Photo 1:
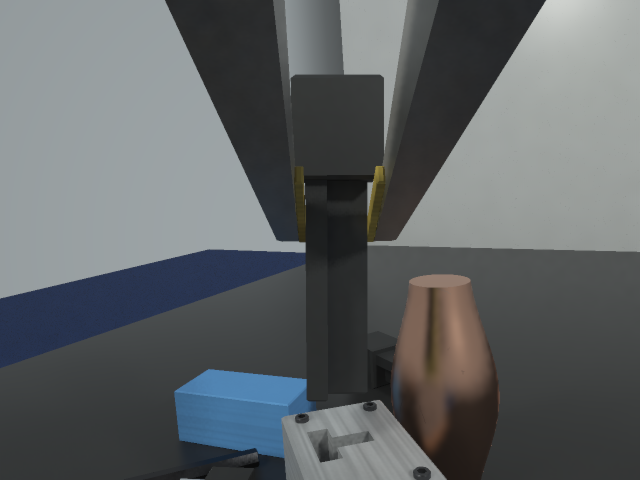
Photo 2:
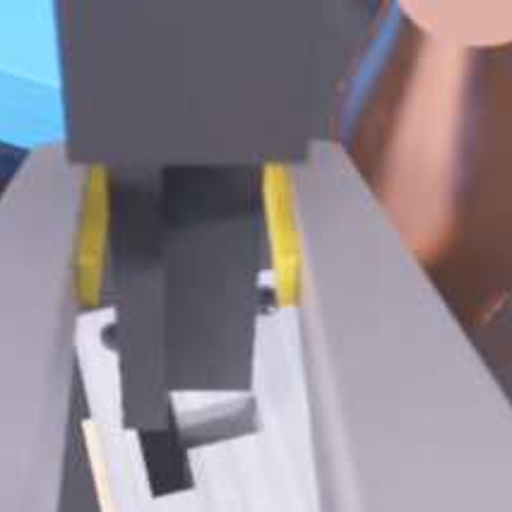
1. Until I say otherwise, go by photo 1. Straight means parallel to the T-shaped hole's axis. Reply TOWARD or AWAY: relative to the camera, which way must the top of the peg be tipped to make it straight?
TOWARD

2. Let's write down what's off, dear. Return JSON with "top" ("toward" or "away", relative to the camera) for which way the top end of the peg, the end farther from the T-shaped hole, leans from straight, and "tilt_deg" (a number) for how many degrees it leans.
{"top": "away", "tilt_deg": 4}

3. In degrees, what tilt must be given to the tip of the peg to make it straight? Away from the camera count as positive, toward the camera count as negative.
+4°

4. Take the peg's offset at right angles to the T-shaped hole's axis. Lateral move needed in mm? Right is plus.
0.6 mm

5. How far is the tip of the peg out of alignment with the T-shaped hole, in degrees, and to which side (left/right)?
4 degrees, left

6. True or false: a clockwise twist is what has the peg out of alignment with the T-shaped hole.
True

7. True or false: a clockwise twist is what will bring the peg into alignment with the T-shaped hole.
False
